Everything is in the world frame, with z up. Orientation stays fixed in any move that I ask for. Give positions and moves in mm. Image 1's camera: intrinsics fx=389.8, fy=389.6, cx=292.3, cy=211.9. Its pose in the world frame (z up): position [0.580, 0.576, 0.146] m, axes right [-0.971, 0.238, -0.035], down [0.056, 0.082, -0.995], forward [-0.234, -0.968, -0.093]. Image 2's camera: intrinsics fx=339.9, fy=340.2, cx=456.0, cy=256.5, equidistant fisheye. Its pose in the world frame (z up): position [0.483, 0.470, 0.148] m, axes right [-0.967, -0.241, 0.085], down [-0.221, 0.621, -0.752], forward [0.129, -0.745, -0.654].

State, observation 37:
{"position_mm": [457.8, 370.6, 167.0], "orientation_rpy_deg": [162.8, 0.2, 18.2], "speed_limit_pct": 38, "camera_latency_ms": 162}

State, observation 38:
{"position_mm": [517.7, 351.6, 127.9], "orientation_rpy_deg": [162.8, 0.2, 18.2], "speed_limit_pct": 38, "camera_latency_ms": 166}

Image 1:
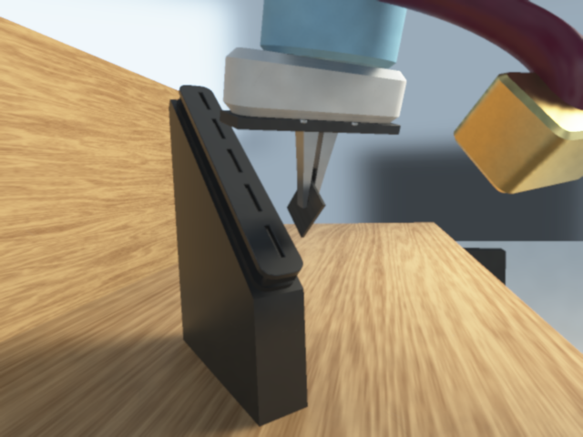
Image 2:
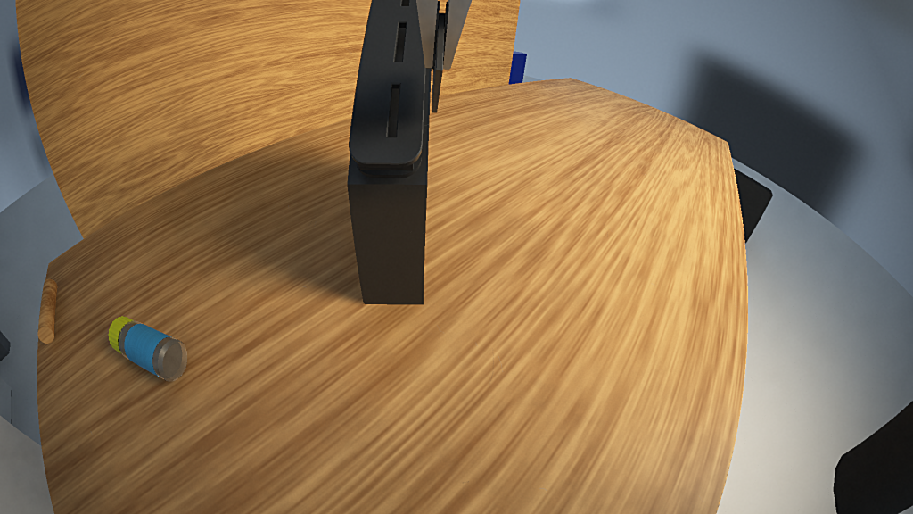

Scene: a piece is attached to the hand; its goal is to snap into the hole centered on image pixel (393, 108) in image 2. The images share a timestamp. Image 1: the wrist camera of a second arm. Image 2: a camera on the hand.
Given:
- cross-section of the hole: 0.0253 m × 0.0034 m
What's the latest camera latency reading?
166 ms
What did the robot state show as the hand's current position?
[517.7, 351.6, 127.9]
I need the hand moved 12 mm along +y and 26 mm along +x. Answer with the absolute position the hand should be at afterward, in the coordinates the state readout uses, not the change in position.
[543.7, 363.6, 127.9]
